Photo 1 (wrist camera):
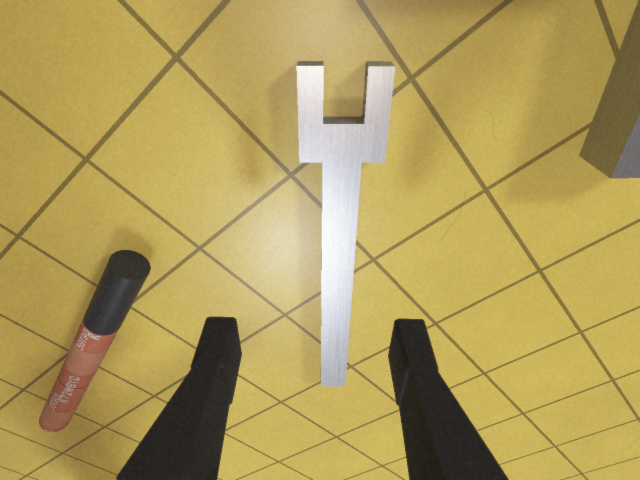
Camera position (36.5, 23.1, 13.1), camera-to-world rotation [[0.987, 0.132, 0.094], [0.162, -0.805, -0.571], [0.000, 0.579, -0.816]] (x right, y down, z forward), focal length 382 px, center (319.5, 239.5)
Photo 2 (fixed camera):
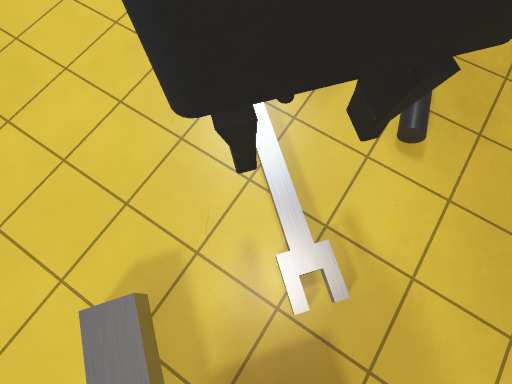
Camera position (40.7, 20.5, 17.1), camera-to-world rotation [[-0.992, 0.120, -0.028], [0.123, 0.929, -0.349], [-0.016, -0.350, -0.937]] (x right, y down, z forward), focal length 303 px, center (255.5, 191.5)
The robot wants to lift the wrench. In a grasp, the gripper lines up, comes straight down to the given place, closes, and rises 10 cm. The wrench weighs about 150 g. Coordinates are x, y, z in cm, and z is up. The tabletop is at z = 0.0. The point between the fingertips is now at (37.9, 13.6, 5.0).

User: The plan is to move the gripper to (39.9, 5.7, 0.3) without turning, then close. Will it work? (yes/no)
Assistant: yes

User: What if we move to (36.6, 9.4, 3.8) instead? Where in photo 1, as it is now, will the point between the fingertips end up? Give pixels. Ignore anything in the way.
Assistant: (266, 381)

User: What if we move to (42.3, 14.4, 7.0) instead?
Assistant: (475, 393)

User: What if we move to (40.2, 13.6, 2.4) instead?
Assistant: (374, 290)

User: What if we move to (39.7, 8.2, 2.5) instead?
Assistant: (335, 378)

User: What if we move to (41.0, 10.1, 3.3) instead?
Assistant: (376, 370)

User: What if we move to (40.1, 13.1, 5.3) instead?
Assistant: (378, 363)
